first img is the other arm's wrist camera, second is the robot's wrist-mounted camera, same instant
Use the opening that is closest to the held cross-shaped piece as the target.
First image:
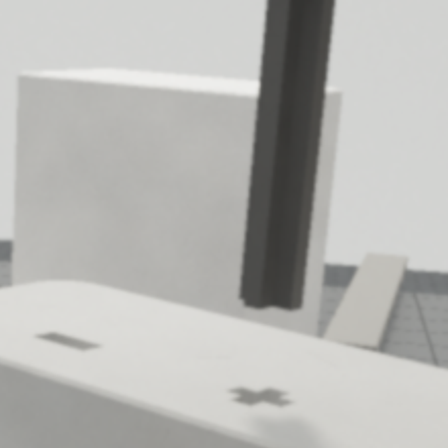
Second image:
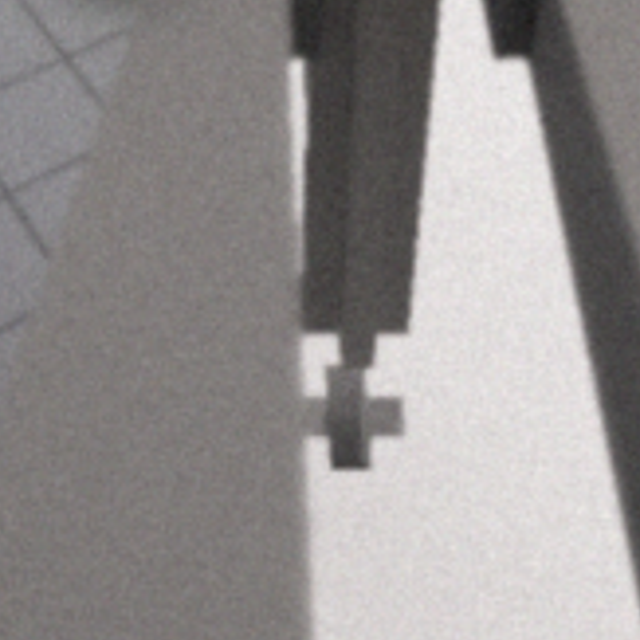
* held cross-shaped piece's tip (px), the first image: [270, 303]
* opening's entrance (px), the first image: [260, 396]
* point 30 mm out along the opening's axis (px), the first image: [282, 161]
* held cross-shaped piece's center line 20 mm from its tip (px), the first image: [286, 142]
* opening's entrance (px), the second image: [347, 416]
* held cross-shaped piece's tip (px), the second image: [353, 319]
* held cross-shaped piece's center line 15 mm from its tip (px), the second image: [362, 182]
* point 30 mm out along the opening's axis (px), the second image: [364, 152]
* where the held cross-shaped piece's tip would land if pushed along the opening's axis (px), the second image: [347, 418]
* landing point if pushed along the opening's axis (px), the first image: [261, 396]

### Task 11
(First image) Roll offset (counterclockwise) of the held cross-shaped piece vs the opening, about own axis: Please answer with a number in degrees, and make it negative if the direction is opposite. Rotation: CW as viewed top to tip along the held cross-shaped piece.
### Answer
0

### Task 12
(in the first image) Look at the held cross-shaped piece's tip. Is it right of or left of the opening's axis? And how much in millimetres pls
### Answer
0 mm

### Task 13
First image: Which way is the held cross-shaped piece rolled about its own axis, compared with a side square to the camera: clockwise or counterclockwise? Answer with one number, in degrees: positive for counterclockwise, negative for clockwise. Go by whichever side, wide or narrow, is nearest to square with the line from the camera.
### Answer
-35
